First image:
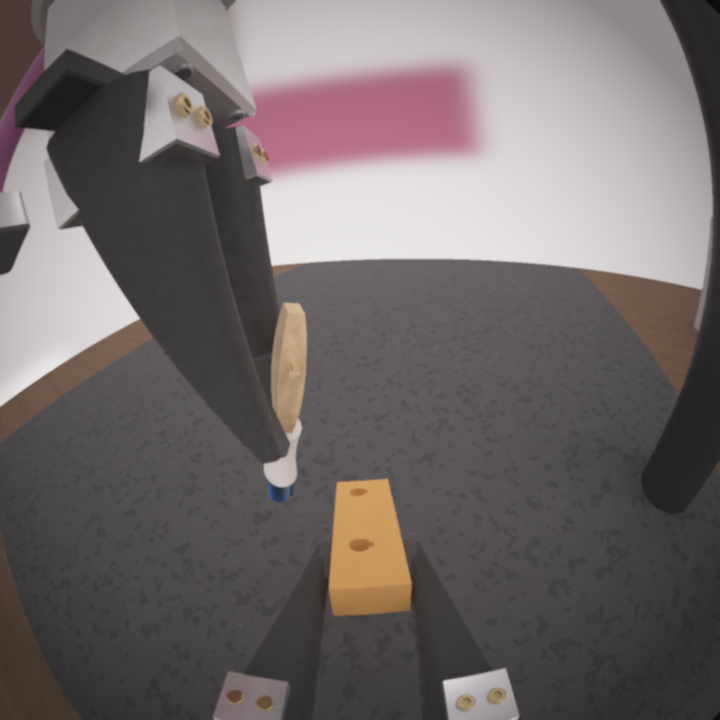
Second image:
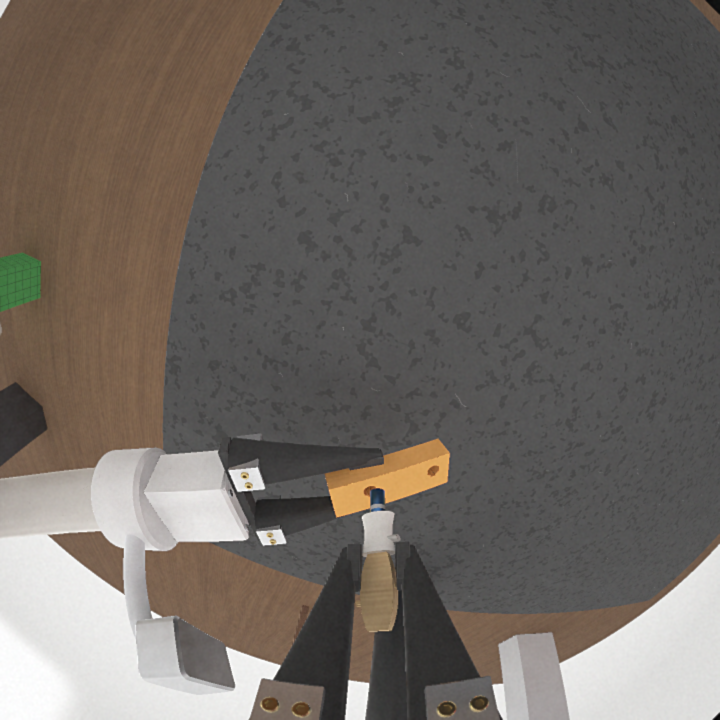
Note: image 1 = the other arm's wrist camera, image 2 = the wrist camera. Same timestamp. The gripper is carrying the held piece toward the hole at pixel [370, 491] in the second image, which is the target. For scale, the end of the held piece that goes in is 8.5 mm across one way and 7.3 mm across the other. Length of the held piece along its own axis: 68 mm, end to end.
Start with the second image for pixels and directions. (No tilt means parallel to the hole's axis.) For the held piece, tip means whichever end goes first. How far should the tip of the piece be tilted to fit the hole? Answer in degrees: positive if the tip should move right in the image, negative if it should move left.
-20°

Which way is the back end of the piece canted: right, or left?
It's canted left.

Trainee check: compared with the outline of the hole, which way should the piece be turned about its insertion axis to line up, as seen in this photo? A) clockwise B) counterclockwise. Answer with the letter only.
A

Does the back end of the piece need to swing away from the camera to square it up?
No

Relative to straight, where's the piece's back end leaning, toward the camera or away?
It's leaning away from the camera.

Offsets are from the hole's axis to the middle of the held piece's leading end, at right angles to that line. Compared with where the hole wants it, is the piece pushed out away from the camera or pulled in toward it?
Pulled in

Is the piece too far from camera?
No

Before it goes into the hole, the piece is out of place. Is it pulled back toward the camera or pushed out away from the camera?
Pulled back
